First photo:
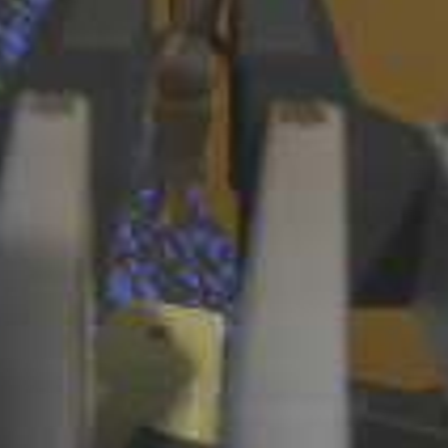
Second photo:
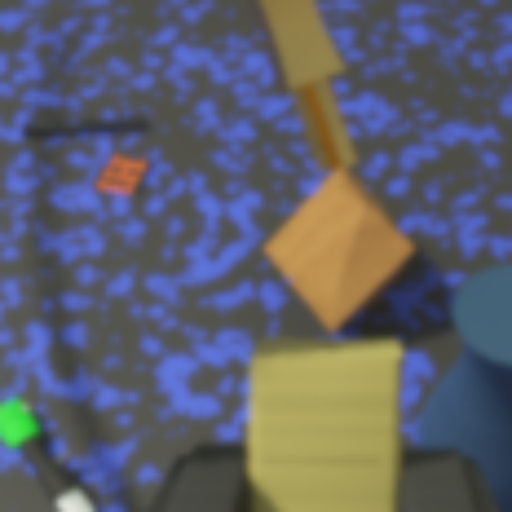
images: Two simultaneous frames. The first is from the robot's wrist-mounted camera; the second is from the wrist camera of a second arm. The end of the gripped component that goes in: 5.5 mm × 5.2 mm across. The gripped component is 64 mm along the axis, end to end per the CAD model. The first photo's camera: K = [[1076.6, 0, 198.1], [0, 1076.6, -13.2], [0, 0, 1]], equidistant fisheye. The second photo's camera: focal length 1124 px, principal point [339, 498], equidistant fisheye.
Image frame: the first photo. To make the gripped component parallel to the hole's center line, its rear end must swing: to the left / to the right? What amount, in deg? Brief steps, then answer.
Tip at [169, 213]
30 mm back along its center line: [185, 81]
If it were straight, that would be at [177, 43]
The difference has a component of 9.9 px to the right
At about 6.62 px/mm, that's 9.9 / 6.62 = 1.5 mm
Its rear end leans asin(1.5 / 30) = 3° that way, so its tip points to the left
Answer: left, 3°
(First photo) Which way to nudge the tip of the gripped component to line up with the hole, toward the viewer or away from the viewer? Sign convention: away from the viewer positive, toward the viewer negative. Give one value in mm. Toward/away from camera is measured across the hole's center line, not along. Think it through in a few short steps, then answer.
The first photo: tip at [169, 213], hole at [160, 333]
The second photo: tip at [340, 166], hole at [327, 347]
Let g be the gap along the axis, d the offset away from the first photo's camera, and s the offset to the right in the first photo
s ≈ 0.8 mm
In the first photo it looks 20.0 mm out along the axis: 0.82 g + 0.57 d = 20.0
In the second photo it looks 1.4 mm across the axis (right is positive): 0.97 d + 0.24 s = 1.4
Solving: g = 23.5 mm, d = 1.2 mm
Answer: -1.2
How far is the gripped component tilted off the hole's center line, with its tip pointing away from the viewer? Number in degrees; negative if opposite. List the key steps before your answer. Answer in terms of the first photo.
If it were straight, the gripped component would be seen about 62° from end-on
It's seen about 40° from end-on
Its rear end leans 62 - 40 = 22° toward the viewer, so its tip points away from the viewer
Answer: 22
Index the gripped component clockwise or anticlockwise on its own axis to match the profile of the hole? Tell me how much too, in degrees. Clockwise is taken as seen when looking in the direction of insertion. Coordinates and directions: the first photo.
Unclear from this view: somewhere between 20° clockwise and 12° anticlockwise. I'd look again from closer, or from another side.
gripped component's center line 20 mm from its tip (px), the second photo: [287, 20]
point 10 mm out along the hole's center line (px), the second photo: [328, 270]
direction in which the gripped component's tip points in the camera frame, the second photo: [0.33, 0.87, 0.37]
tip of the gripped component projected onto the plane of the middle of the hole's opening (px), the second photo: [338, 348]
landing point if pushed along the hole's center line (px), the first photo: [164, 329]
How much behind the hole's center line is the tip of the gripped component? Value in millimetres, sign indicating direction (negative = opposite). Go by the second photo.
-0.5
